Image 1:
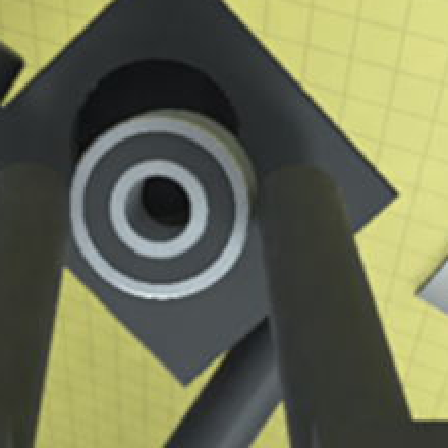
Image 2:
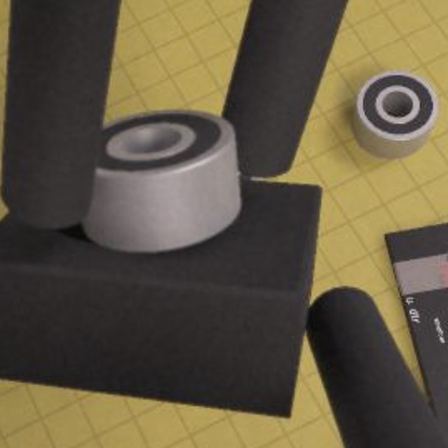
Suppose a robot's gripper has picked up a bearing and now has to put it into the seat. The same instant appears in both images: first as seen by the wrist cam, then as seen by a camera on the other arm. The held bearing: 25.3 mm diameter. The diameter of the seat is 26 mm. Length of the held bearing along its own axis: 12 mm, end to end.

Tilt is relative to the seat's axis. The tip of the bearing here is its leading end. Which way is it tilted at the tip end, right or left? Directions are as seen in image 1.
right

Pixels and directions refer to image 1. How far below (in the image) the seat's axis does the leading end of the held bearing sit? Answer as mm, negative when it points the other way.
7.1

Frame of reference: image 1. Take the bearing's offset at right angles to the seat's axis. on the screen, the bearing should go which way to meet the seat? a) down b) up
b

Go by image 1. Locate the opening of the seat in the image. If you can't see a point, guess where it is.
x=156, y=146

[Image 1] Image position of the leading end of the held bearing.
x=171, y=195

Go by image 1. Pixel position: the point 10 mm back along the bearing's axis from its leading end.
x=160, y=206

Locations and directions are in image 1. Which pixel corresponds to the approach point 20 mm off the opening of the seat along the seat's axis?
x=155, y=163

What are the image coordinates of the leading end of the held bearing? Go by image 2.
x=160, y=211

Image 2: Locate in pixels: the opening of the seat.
x=125, y=213

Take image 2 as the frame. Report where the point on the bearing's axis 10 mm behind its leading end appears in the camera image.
x=152, y=152

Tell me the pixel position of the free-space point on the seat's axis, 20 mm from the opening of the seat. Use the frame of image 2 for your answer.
x=123, y=90

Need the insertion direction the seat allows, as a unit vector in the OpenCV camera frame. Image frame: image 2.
[0.00, 0.87, 0.50]

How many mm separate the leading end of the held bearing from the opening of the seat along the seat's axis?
2.2 mm

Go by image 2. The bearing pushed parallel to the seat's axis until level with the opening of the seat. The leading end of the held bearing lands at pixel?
x=160, y=224

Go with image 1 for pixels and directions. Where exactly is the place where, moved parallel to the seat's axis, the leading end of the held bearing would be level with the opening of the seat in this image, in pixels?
x=171, y=193

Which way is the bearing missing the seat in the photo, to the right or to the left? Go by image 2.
It's missing it to the right.

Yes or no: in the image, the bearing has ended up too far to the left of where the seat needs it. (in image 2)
No
